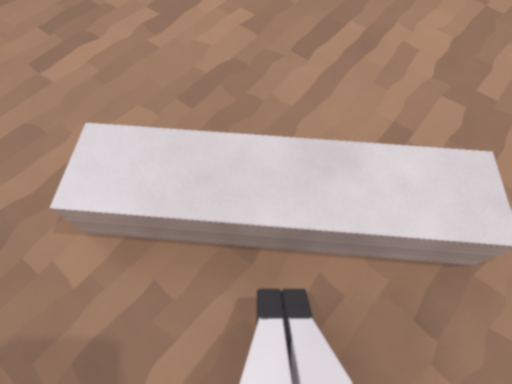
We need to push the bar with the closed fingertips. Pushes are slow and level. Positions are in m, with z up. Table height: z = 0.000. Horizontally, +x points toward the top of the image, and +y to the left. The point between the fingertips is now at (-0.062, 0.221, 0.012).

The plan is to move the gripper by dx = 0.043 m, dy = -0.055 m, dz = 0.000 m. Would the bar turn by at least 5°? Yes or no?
Yes

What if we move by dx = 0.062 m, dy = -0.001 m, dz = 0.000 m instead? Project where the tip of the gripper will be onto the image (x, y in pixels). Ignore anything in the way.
(279, 166)

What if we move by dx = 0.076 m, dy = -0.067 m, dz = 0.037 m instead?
(453, 85)
